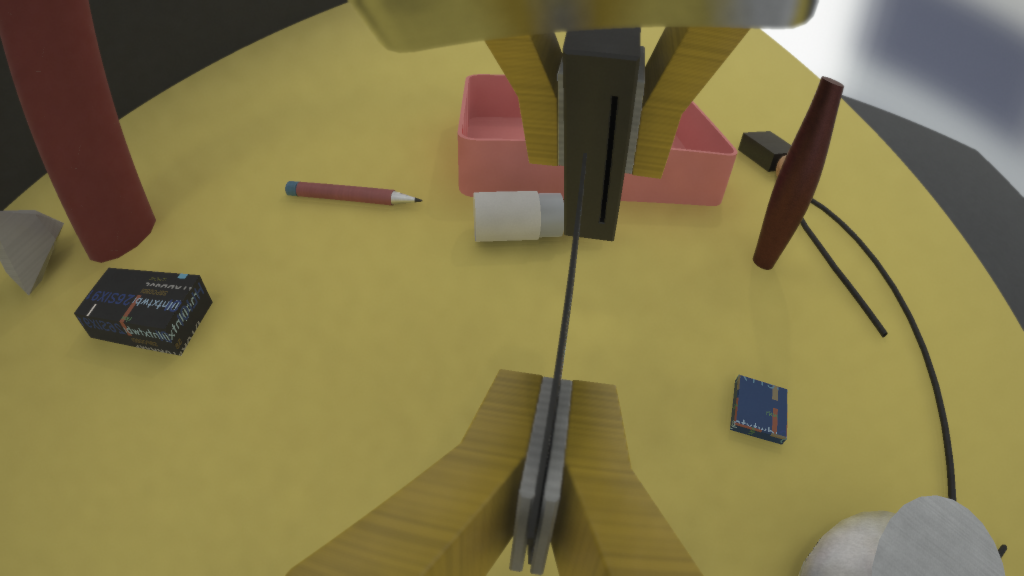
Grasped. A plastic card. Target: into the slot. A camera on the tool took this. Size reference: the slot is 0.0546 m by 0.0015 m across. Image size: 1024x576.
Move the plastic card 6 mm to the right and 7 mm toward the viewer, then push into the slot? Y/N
No. Swing the plastic card's rear end 10° away from the viewer, pivoting on its tip. Then make that move, and guide it straight in.
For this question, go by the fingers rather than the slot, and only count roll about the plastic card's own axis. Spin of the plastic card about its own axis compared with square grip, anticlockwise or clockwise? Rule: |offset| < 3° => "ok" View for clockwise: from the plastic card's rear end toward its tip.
ok
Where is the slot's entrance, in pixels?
[607, 169]
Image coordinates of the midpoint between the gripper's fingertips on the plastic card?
[551, 417]
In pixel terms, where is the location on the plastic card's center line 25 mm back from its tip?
[569, 301]
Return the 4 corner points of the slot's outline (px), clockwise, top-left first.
[611, 99], [617, 100], [604, 221], [599, 221]
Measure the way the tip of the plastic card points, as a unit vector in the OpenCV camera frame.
[0.18, -0.79, 0.59]
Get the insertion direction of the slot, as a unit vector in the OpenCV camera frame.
[0.20, -0.88, 0.43]
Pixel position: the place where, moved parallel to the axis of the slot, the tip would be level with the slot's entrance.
[585, 182]
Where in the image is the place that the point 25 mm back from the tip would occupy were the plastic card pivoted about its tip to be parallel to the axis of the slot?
[565, 309]
